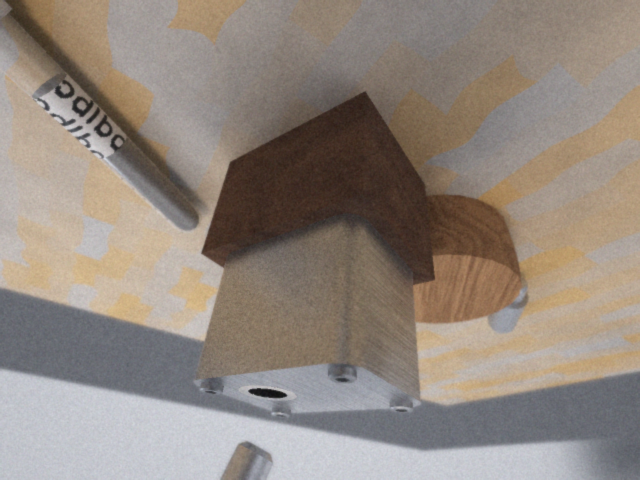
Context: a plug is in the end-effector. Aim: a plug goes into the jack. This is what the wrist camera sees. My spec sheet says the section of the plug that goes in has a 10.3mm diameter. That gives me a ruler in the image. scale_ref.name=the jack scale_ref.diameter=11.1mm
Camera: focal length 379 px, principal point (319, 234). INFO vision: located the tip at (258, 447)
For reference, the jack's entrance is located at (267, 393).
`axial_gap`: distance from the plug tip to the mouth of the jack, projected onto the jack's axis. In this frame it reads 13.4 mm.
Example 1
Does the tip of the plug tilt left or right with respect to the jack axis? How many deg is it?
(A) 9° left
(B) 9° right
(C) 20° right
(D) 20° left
C
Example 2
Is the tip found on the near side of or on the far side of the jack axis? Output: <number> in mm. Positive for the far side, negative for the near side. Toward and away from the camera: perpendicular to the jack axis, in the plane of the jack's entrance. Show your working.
Tip at (258, 447), jack at (267, 393)
Gap along the axis ≈ 13.4 mm
Pushed straight in, it lands at (267, 392)
Its miss has a component of 0.6 px to the near side
Scale that way ≈ 0.82 px/mm
Offset = 0.6 / 0.82 = 0.7 mm
Answer: -0.7
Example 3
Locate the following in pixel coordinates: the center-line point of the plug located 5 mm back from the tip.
(248, 468)
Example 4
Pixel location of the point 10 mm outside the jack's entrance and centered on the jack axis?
(261, 433)
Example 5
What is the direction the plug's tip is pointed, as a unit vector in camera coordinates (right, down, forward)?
[0.42, -0.74, 0.53]
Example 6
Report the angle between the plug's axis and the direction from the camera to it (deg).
87
